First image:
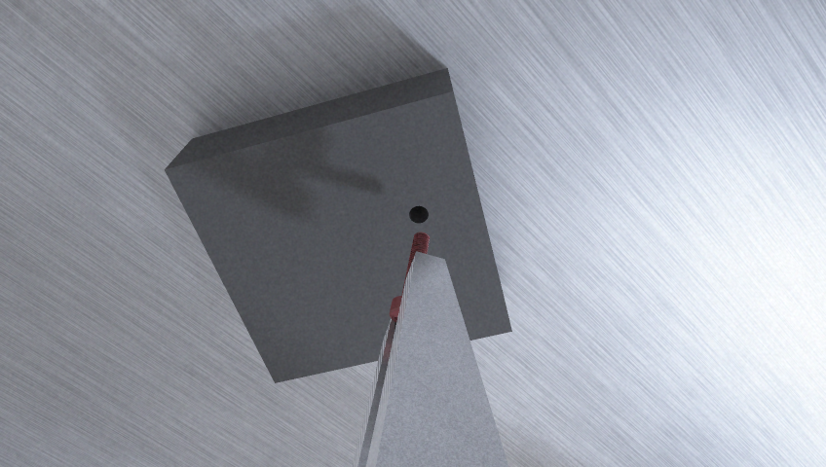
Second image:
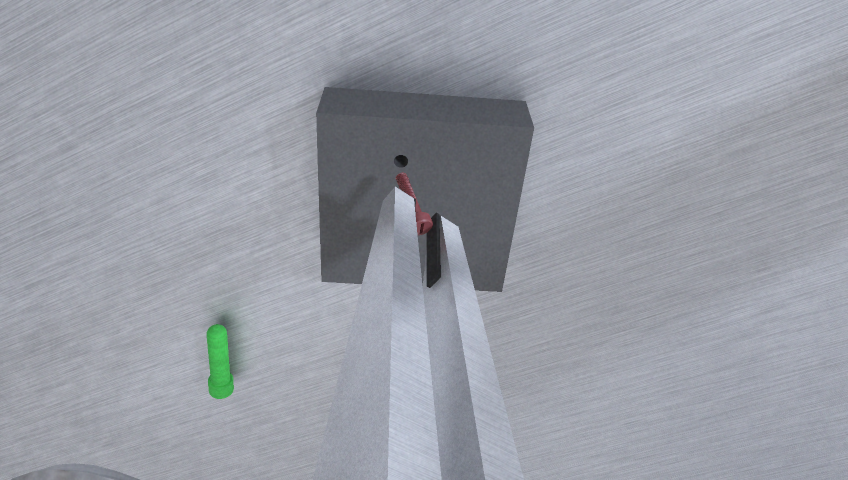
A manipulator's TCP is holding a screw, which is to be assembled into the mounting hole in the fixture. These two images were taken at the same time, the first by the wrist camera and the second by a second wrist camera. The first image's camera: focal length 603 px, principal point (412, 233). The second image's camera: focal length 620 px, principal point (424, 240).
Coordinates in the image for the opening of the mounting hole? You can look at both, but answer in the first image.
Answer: (418, 214)
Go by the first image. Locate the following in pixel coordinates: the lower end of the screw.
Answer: (421, 236)
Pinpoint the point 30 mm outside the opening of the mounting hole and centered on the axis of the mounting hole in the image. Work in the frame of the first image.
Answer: (421, 279)
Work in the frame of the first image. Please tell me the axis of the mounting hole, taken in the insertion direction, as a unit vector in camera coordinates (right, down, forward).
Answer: [-0.01, -0.49, 0.87]
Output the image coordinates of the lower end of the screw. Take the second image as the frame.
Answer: (401, 176)
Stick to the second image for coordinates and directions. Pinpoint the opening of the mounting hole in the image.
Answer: (401, 161)
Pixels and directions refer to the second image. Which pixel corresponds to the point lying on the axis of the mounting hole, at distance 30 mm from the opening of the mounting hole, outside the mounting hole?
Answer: (398, 209)
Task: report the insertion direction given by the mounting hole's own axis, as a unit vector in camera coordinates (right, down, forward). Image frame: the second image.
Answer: [0.00, -0.59, 0.80]
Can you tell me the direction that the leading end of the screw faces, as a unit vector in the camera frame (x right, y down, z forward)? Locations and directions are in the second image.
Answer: [-0.31, -0.77, 0.56]
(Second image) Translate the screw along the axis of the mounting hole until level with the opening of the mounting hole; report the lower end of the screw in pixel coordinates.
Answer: (402, 160)
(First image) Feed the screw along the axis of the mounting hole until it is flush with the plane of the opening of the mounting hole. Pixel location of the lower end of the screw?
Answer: (421, 215)
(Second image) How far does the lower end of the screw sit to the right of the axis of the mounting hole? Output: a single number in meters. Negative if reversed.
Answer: 0.000
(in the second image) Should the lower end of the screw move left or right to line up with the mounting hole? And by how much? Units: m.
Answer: 0.000 m
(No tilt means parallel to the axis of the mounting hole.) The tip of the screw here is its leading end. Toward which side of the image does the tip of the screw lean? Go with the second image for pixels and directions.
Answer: Left
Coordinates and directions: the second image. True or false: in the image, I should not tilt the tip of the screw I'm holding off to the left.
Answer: True
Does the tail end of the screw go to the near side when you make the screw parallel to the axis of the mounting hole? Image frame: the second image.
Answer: Yes
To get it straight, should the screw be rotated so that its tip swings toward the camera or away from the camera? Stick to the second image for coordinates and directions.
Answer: Away from the camera
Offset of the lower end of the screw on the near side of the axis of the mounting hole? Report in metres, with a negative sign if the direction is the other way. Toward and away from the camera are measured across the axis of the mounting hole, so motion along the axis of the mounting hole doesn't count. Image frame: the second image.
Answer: 0.001
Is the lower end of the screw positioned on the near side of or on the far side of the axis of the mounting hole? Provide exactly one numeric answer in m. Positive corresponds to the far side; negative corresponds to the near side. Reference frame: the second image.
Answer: -0.001
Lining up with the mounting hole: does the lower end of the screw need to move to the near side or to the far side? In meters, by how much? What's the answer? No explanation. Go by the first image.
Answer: 0.000 m
